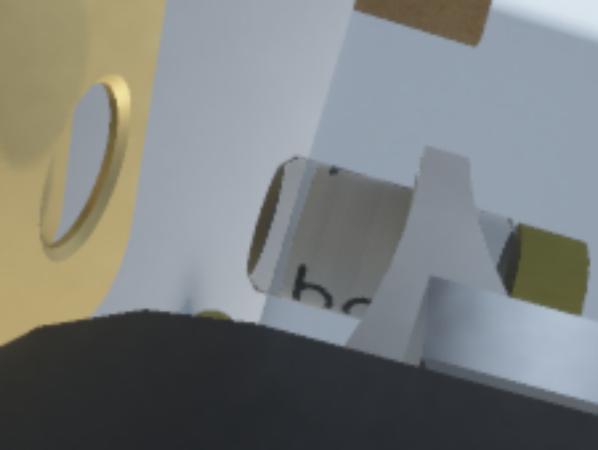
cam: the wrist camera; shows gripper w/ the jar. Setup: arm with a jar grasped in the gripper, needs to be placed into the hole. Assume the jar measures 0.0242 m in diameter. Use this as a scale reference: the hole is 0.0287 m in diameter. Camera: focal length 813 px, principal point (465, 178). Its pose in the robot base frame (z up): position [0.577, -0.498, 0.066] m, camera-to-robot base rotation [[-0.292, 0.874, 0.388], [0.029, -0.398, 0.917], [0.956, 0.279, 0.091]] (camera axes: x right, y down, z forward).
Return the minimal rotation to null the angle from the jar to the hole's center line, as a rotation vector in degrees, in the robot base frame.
[0, 0, 0]

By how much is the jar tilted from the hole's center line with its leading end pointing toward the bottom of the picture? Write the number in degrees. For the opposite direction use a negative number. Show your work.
Leading end at (265, 219)
50 mm back along its center line: (542, 296)
If it were straight, that would be at (542, 297)
The difference has a component of 0.3 px toward the top of the picture
At about 5.7 px/mm, that's 0.3 / 5.7 = 0.1 mm
Its back end leans asin(0.1 / 50) = 0° that way
Answer: 0

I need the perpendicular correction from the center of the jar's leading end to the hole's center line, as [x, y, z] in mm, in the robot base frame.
[-0.8, -0.7, 0.0]

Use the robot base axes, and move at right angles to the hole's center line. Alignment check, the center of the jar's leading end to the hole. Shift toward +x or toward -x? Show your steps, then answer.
Move toward the bottom of the picture ≈ -0.4 mm, along [0.87, -0.49, 0.00]
Move away from the viewer ≈ -1.0 mm, along [0.49, 0.87, 0.00]
x: -0.4 × 0.87 + -1.0 × 0.49 = -0.8 mm
Answer: -x

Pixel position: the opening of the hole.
(89, 167)

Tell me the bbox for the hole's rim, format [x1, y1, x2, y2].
[45, 85, 126, 250]

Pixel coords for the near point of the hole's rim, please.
(56, 158)

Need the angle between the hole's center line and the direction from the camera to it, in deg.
71°

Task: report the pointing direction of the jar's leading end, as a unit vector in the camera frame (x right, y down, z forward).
[-0.96, -0.28, -0.09]

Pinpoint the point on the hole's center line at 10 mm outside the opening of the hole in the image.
(148, 184)

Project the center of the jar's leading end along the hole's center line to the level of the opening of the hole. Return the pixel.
(90, 170)
